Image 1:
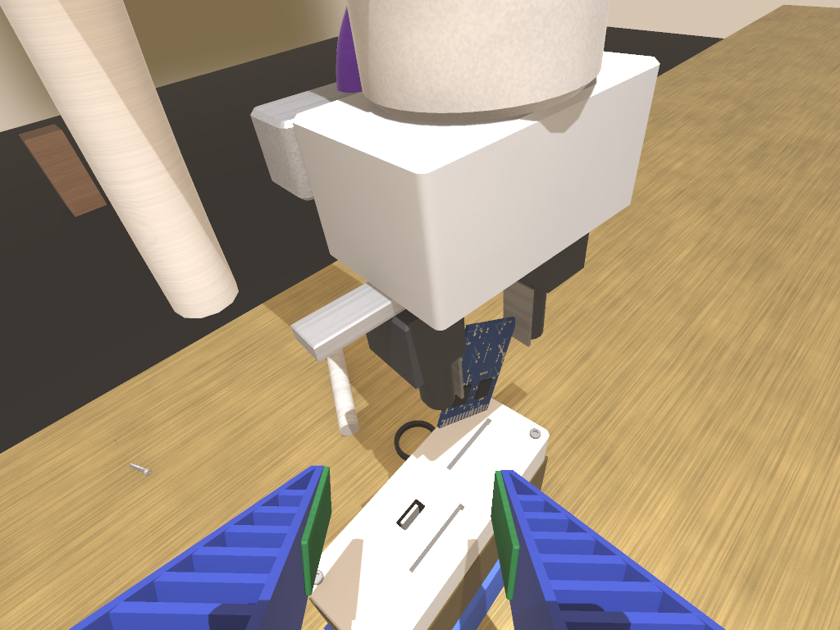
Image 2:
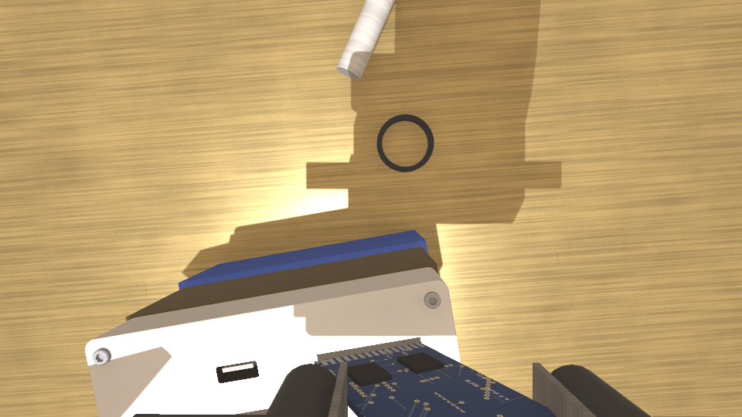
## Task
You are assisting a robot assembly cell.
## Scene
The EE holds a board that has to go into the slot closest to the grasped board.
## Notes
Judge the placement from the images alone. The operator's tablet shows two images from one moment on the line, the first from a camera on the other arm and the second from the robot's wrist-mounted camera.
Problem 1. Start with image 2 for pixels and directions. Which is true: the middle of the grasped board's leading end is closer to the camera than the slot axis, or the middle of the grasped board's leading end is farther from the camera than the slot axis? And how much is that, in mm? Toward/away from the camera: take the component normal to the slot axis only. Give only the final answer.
4.7 mm closer
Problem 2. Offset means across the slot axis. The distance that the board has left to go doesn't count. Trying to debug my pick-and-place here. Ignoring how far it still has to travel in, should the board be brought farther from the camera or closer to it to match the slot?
Farther
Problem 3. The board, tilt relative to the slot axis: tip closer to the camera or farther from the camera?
farther
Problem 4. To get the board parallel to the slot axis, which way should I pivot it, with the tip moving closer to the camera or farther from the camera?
closer
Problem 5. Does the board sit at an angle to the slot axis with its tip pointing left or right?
left
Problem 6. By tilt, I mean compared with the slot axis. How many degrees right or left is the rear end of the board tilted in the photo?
26° right.
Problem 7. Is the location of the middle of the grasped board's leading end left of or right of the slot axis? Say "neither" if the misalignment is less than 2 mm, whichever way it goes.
neither
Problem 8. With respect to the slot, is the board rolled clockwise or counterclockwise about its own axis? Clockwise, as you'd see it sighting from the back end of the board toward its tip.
clockwise
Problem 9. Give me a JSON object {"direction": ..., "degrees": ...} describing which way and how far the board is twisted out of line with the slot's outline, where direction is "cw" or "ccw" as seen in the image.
{"direction": "cw", "degrees": 10}
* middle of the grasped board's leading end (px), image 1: (463, 417)
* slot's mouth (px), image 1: (470, 443)
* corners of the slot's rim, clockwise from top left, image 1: (487, 417), (492, 420), (450, 470), (446, 467)
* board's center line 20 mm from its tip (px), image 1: (475, 379)
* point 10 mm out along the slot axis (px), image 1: (470, 430)
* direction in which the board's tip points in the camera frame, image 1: [-0.22, 0.90, 0.38]
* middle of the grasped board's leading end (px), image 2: (370, 354)
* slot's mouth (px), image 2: (369, 349)
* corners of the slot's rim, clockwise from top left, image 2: (316, 354), (420, 336), (421, 344), (318, 362)
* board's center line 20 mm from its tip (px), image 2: (409, 381)
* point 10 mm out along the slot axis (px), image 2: (368, 364)
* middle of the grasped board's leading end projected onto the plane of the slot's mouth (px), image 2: (370, 334)
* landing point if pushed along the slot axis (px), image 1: (463, 435)
